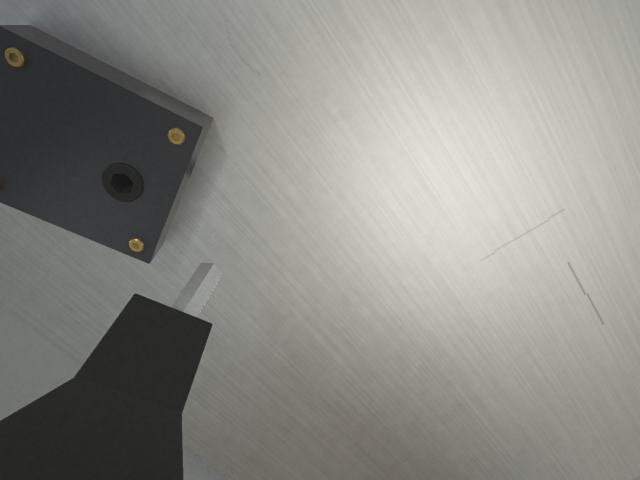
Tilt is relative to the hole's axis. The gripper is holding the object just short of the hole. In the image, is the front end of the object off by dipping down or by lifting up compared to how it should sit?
up

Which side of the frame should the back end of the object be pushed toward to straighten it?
Right

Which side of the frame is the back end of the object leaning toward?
Left

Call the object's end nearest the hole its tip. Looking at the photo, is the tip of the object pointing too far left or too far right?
It's pointing too far right.

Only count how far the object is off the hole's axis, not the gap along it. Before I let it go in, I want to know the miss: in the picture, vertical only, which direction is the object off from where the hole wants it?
Down

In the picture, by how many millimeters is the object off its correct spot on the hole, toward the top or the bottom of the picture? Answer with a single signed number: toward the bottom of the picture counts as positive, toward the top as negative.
+13 mm

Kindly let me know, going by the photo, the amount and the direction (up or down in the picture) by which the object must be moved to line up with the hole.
Up, 13 mm

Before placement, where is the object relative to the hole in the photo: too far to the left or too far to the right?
It's too far to the right.

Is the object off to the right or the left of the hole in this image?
The right
